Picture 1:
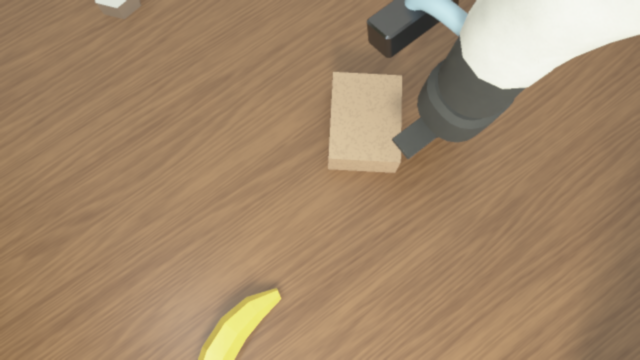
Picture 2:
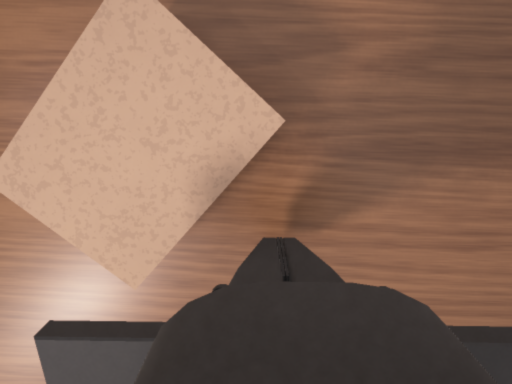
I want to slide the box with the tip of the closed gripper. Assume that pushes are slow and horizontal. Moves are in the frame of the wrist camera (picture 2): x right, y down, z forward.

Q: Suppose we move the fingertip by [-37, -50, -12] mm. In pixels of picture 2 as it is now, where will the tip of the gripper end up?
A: [188, 132]

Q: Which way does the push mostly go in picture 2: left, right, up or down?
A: up

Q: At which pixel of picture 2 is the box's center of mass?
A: [150, 147]

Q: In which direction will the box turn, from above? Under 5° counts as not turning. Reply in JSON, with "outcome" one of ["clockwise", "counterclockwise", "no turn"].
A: {"outcome": "counterclockwise"}
